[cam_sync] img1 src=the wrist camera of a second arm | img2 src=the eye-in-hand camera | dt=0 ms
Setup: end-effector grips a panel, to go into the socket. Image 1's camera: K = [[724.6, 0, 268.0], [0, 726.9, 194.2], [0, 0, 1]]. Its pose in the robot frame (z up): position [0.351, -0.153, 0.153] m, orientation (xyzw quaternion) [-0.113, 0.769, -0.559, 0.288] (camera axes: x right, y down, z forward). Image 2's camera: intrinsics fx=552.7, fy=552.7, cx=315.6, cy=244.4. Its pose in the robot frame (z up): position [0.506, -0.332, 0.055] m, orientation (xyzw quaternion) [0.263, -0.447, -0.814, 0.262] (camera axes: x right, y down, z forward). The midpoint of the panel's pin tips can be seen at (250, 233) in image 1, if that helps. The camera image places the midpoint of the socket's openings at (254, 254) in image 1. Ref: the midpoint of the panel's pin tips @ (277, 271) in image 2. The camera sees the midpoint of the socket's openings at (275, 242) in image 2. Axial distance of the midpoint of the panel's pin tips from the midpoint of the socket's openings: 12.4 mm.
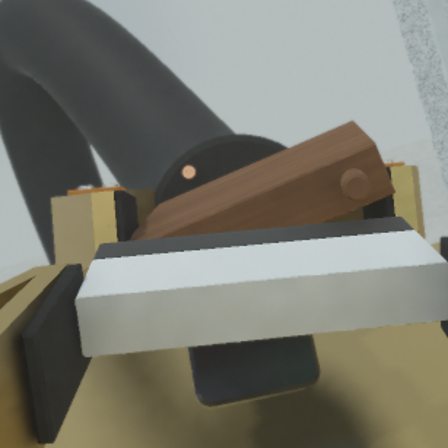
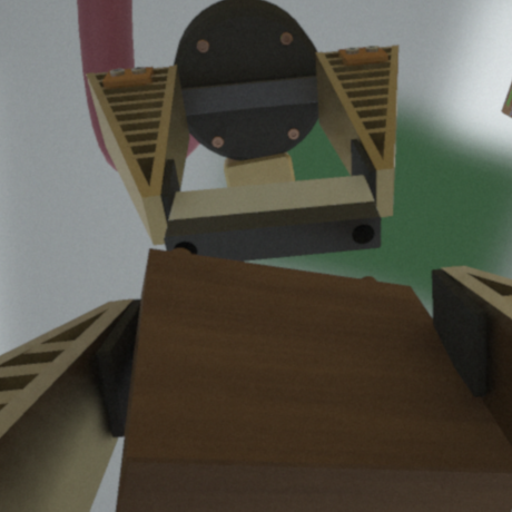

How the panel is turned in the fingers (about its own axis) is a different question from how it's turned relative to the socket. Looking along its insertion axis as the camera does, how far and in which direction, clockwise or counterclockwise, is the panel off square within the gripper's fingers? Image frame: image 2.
It's 20° clockwise off square in the fingers.
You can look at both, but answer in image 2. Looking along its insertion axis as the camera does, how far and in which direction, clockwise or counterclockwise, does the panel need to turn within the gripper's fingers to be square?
It needs to turn 20° counterclockwise in the fingers.
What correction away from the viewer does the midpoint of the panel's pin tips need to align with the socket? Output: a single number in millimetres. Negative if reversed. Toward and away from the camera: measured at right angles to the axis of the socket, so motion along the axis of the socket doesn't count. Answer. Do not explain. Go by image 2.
0
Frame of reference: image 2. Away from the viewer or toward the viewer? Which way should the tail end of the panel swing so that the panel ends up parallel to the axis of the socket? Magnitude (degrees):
4° away
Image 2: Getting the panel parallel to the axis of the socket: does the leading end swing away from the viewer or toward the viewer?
Toward
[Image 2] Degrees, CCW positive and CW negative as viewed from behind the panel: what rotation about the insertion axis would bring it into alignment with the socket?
20°
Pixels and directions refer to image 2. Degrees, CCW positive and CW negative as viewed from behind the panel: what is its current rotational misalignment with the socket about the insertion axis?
-20°
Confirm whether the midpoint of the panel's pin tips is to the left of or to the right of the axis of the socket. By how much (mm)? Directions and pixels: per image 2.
0 mm
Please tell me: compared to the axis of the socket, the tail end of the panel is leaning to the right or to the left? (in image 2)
Right
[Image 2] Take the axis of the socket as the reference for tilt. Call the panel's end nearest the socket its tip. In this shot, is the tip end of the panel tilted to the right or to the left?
It's tilted to the left.
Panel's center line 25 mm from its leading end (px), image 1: (257, 206)
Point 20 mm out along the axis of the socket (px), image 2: (278, 292)
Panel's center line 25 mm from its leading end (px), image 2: (298, 340)
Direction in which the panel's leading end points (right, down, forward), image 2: [-0.21, -0.46, 0.86]
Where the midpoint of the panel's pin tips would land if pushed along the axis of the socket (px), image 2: (275, 242)
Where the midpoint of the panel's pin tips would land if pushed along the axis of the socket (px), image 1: (255, 254)
